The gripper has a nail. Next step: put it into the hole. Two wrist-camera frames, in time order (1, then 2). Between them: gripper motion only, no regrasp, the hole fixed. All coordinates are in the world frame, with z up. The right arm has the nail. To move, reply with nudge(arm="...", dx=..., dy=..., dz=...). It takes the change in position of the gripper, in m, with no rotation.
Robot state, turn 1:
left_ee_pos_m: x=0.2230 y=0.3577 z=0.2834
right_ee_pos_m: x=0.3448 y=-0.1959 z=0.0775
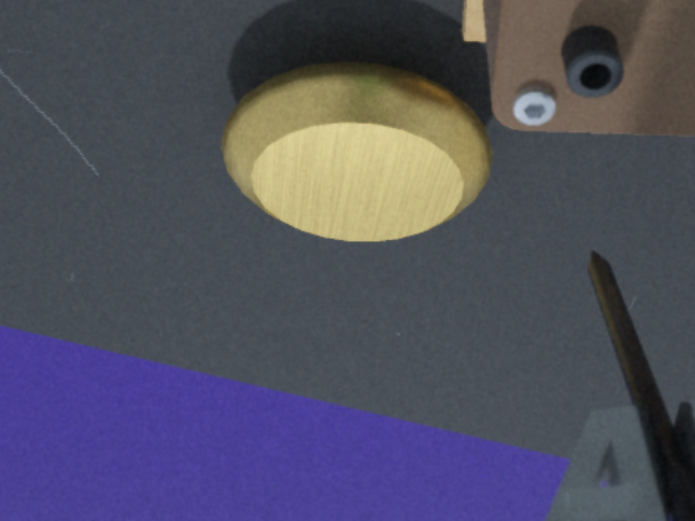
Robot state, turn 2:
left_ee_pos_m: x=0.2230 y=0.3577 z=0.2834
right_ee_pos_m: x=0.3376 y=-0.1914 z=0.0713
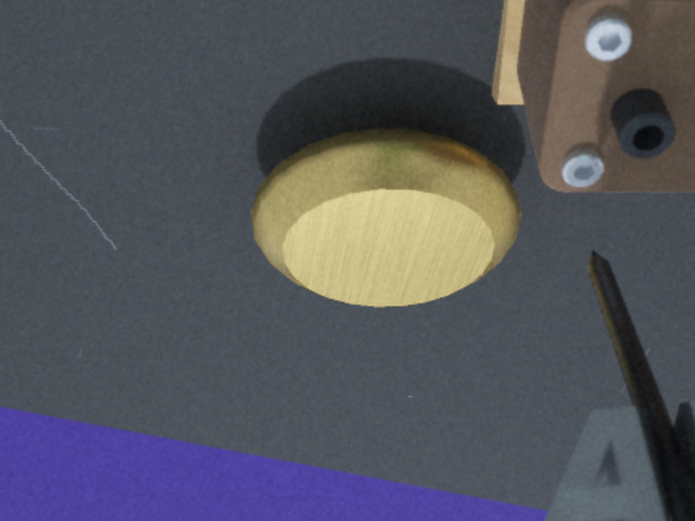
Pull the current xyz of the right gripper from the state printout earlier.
x=0.3376 y=-0.1914 z=0.0713
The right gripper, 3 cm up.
nudge(arm="right", dx=0.0000, dy=0.0000, dz=0.0300)
